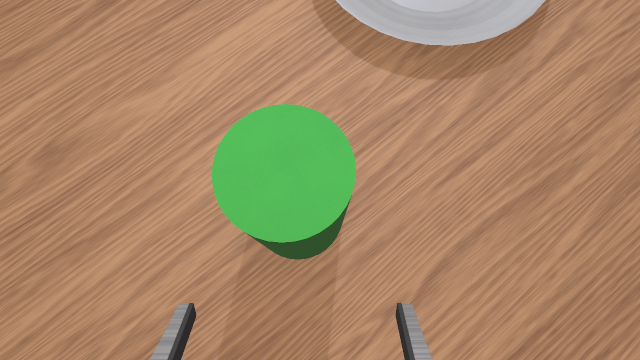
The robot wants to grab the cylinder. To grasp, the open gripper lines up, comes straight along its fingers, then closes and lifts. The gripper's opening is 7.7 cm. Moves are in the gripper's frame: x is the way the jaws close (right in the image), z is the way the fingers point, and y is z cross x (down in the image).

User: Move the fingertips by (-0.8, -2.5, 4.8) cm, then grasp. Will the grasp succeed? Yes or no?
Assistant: Yes
